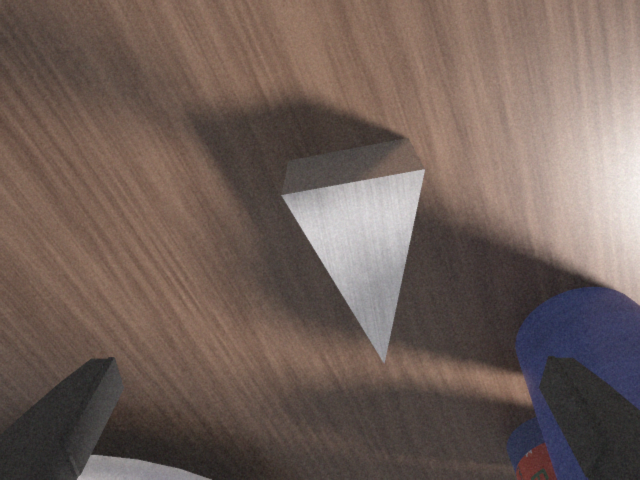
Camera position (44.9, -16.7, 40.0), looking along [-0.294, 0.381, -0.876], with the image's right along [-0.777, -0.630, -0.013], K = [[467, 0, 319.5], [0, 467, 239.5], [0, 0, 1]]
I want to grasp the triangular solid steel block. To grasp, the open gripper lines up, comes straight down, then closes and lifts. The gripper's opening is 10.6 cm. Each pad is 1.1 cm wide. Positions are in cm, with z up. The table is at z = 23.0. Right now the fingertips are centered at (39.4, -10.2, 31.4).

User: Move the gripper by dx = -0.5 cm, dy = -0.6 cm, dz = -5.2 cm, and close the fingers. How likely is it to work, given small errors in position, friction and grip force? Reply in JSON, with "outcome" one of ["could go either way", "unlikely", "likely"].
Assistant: {"outcome": "could go either way"}

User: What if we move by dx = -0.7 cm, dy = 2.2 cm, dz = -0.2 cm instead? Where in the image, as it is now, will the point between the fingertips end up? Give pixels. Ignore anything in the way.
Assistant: (298, 423)

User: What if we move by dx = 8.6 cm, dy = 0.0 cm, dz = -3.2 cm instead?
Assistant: (69, 121)

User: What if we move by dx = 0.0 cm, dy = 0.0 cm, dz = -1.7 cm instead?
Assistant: (329, 327)

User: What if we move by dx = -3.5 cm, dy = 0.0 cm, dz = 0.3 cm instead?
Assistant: (429, 441)

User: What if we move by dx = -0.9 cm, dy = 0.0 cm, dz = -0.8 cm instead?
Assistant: (355, 366)

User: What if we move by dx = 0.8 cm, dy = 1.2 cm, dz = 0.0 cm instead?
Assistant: (275, 382)

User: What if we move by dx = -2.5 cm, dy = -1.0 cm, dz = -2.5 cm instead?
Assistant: (412, 333)

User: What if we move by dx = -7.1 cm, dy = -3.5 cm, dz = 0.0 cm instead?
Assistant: (619, 423)
